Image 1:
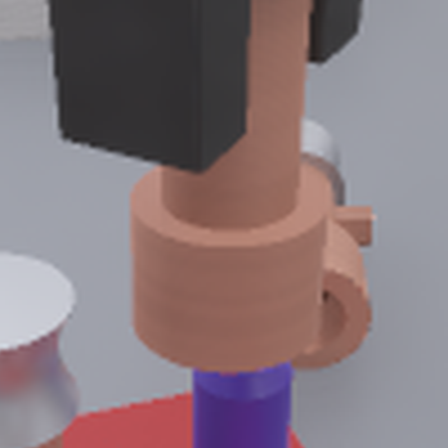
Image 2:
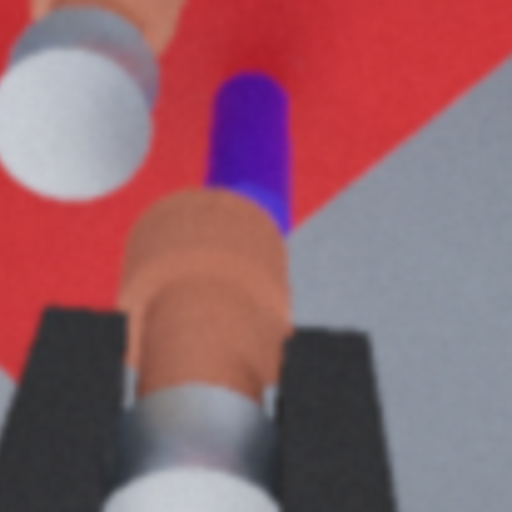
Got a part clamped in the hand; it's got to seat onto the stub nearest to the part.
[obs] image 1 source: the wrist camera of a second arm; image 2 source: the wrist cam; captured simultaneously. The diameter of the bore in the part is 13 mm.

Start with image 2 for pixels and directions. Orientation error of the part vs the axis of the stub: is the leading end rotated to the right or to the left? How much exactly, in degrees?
1° left

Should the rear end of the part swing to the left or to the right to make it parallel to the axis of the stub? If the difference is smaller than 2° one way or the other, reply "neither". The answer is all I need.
neither

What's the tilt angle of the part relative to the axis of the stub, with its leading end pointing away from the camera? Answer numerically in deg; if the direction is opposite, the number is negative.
0

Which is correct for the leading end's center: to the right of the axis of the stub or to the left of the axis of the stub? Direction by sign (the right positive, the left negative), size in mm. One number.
-4.8

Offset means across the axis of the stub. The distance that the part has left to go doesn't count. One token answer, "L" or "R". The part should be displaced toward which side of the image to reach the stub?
R
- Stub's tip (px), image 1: (242, 356)
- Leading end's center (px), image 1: (225, 320)
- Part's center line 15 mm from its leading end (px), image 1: (228, 203)
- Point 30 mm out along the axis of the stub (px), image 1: (249, 127)
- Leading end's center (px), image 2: (205, 259)
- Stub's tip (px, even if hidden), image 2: (244, 231)
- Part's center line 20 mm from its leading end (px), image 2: (201, 346)
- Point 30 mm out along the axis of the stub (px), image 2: (238, 357)
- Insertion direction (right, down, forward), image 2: [0.05, -0.48, 0.88]
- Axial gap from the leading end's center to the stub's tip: 8.1 mm
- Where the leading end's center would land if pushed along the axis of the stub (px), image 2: (208, 228)
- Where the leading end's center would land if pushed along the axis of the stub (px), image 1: (224, 377)

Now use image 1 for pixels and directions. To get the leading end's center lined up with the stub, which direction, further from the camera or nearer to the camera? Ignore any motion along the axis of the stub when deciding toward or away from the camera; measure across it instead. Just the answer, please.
Further

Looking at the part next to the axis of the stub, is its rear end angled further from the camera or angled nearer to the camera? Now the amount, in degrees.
1° further
